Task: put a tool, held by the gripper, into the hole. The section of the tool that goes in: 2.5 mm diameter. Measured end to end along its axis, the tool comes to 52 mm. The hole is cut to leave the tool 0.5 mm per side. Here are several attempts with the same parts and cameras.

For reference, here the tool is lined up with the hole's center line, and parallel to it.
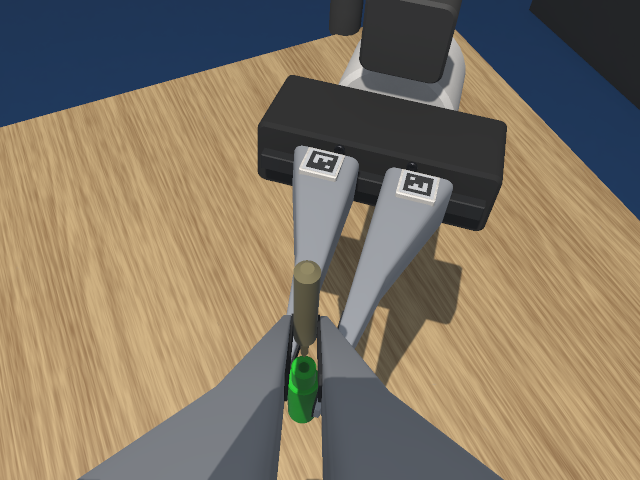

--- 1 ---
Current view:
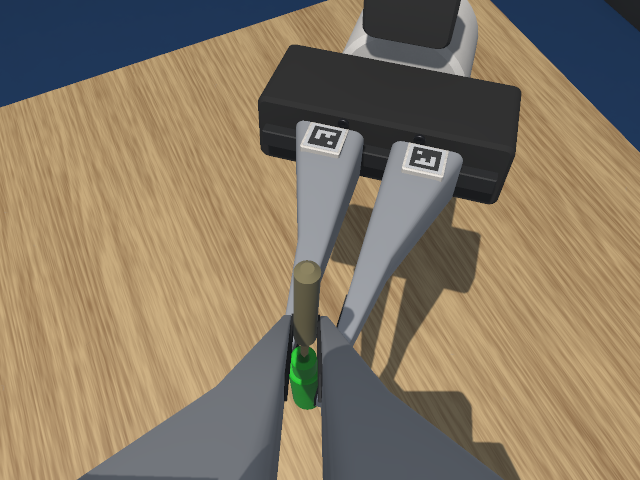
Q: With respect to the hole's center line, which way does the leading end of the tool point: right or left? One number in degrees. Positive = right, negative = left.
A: -3
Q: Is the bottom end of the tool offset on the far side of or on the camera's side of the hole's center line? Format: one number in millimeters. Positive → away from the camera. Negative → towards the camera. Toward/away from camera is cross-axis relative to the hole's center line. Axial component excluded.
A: -0.2
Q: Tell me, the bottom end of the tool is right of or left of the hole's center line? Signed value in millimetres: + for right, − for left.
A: +0.2
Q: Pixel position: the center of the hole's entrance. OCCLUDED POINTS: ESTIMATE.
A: (303, 357)
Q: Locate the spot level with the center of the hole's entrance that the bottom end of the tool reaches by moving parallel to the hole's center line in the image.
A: (304, 357)
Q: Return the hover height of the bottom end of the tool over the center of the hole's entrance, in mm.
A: 1.0 mm
